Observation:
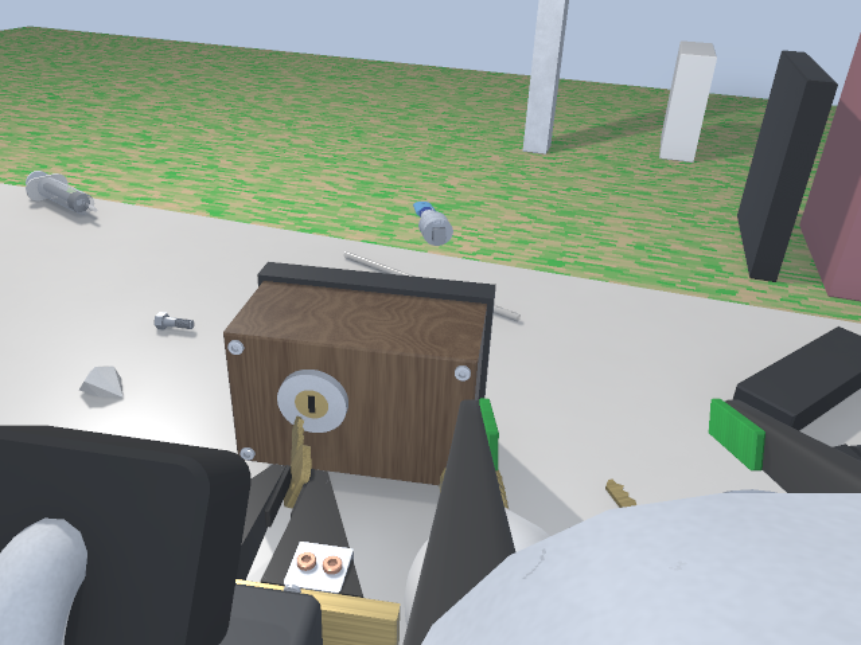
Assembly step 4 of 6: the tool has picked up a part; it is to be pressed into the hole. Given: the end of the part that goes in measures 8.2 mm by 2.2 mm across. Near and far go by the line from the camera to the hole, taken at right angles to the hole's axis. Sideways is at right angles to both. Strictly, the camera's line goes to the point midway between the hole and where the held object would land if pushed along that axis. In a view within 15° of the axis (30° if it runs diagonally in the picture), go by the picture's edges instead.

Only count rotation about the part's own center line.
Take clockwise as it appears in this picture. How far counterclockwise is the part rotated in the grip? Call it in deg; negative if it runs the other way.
-23.4
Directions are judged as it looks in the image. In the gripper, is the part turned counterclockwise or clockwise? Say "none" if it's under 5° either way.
clockwise
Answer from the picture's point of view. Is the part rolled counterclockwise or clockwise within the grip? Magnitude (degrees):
clockwise, 23.4°
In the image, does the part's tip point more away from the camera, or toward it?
away
